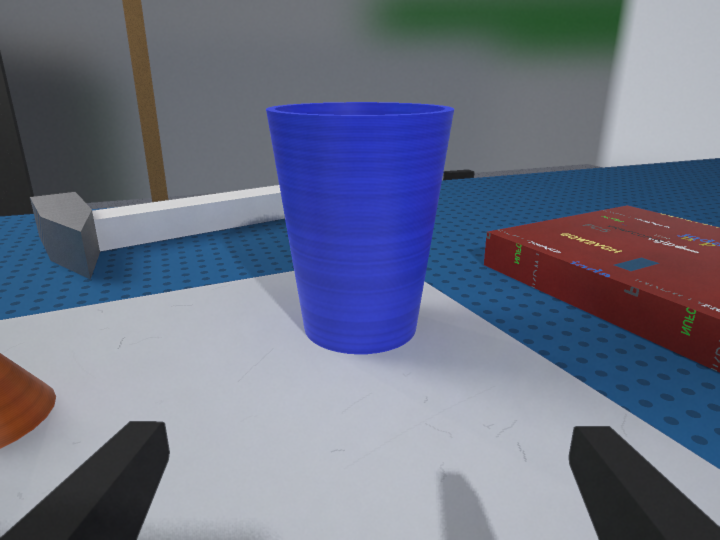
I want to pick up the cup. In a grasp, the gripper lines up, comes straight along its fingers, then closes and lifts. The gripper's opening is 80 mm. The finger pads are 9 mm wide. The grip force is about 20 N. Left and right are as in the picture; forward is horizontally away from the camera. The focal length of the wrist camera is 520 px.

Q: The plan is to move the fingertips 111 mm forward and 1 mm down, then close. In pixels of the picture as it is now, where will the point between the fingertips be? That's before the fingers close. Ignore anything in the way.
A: (362, 255)

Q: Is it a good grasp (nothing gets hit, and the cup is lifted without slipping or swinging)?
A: No

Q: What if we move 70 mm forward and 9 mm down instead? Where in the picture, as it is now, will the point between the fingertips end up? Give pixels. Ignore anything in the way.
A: (364, 319)

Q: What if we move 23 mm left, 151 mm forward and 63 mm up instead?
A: (309, 81)

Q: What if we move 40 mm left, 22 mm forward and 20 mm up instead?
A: (187, 303)

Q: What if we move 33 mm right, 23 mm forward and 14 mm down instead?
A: (498, 422)
